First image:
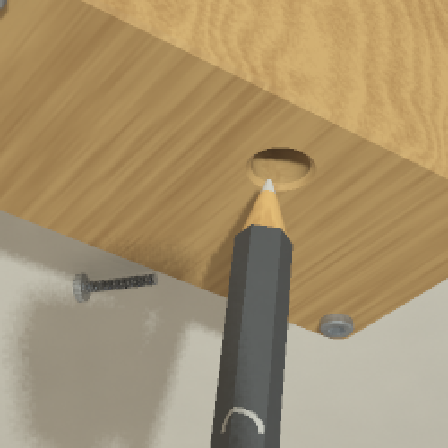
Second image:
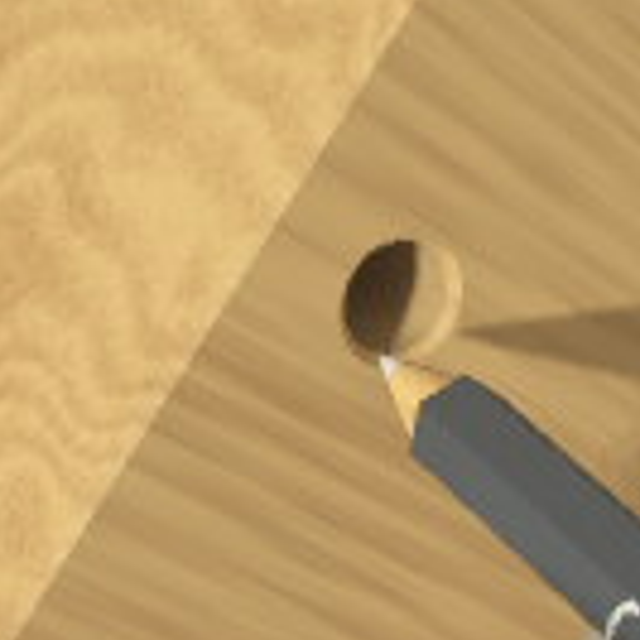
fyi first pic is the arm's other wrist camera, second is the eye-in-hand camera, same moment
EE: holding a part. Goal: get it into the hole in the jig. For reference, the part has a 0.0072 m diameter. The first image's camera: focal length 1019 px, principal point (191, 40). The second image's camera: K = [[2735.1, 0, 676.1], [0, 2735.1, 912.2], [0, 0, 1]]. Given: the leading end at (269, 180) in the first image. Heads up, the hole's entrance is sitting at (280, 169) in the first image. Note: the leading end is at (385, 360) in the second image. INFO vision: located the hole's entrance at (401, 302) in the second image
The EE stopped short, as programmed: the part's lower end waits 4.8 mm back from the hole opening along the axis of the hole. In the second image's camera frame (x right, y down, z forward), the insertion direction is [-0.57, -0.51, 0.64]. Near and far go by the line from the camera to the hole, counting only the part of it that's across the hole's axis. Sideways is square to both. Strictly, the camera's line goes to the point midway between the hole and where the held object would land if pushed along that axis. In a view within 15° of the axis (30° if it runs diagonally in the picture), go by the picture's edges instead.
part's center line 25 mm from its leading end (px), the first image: (252, 363)
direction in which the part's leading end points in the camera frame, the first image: [0.13, -0.71, 0.69]
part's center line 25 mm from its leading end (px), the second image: (592, 549)
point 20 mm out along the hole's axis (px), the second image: (563, 420)
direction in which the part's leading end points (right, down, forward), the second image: [-0.56, -0.58, 0.59]
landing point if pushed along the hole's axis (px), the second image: (349, 333)
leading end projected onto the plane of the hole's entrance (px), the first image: (269, 151)
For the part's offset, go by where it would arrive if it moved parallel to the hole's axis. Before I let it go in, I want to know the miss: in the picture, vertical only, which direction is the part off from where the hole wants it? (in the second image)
Down
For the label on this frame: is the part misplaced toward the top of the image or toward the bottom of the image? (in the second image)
Bottom
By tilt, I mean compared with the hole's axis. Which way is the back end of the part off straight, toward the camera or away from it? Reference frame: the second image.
Away from the camera, by 3°.
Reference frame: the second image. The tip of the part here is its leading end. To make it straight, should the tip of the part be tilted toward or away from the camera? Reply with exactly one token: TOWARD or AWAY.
AWAY
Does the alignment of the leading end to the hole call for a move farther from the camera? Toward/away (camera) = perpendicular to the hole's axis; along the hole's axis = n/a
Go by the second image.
yes
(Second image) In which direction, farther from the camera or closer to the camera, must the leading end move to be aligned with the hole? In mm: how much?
farther, 2.0 mm
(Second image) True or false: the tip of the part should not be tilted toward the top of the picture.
True
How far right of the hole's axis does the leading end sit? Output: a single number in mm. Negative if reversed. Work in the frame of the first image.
-1.5
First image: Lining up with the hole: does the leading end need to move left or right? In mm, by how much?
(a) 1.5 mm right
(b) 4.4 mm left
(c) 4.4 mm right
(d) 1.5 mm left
a
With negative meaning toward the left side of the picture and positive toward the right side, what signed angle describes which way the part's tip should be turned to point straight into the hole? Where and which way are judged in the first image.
-5°
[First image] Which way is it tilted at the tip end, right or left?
right
